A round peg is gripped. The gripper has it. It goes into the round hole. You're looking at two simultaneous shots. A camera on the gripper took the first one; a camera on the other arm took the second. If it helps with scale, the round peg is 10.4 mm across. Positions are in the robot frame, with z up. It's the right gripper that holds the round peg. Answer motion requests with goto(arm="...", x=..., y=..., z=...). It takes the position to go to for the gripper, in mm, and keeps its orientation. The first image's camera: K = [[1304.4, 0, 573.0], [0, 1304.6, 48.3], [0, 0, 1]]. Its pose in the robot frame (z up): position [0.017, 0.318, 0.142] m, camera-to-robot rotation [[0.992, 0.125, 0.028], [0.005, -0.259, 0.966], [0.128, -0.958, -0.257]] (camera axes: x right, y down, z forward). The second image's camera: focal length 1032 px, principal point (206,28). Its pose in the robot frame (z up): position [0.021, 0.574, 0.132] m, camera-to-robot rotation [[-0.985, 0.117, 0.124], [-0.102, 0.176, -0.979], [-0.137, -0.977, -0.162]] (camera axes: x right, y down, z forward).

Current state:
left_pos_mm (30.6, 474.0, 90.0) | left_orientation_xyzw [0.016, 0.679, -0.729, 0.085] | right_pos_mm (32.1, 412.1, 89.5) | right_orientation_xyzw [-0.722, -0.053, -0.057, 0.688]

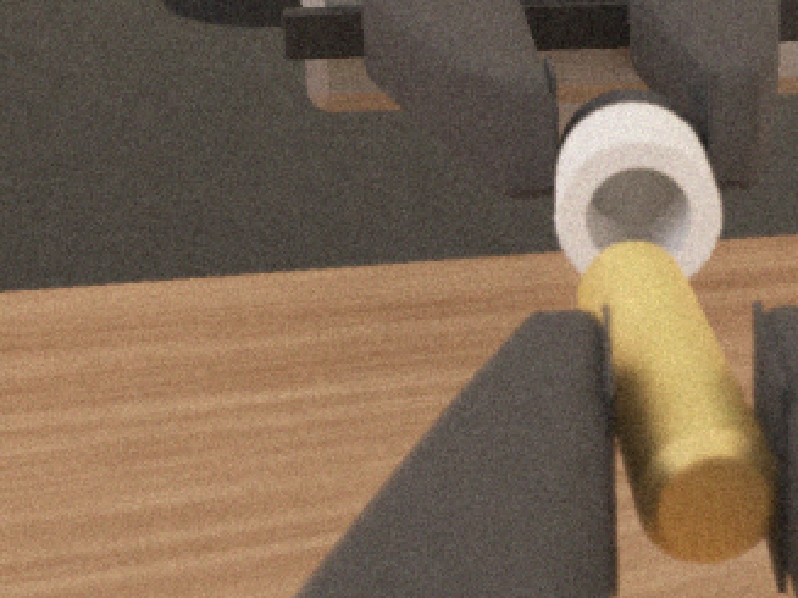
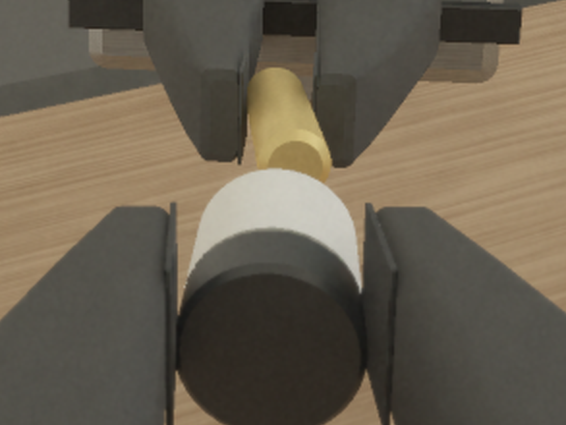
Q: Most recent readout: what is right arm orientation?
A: [-0.722, -0.053, -0.057, 0.688]
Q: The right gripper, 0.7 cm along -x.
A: goto(arm="right", x=25.1, y=412.1, z=89.5)
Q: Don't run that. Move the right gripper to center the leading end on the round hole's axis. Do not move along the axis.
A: goto(arm="right", x=34.2, y=412.1, z=89.0)
